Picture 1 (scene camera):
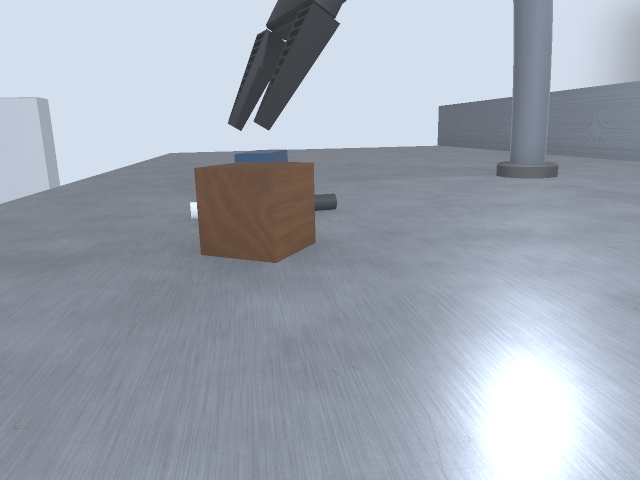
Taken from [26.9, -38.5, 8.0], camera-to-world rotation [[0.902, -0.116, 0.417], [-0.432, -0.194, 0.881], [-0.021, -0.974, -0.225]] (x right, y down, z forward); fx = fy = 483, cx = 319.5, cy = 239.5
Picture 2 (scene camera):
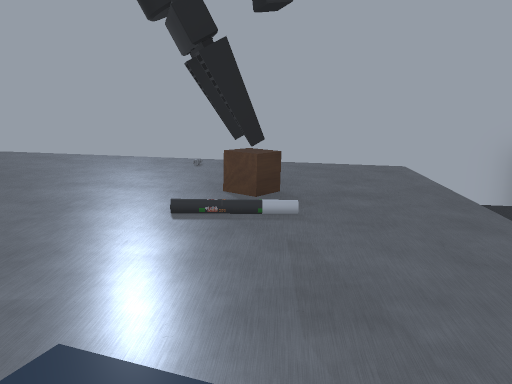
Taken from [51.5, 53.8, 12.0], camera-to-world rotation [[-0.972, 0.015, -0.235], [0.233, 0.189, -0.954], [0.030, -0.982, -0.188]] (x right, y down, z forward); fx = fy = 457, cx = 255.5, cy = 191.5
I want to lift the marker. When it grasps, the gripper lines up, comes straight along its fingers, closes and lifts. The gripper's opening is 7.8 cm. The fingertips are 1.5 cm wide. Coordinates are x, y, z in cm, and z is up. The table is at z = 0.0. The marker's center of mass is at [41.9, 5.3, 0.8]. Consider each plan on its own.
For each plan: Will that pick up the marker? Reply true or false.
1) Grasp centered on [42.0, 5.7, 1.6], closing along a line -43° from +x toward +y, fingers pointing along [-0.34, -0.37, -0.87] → false
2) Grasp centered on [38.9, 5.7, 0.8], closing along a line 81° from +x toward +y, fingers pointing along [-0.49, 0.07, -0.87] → true
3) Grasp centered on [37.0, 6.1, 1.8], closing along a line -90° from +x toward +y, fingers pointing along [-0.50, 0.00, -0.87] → false
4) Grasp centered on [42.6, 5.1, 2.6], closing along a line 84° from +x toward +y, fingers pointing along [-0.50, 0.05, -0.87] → false
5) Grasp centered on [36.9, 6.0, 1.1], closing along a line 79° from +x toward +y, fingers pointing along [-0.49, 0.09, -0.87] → true
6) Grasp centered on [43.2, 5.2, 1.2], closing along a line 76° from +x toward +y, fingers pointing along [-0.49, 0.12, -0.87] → true
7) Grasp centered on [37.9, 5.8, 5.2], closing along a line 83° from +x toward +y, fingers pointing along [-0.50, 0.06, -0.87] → false
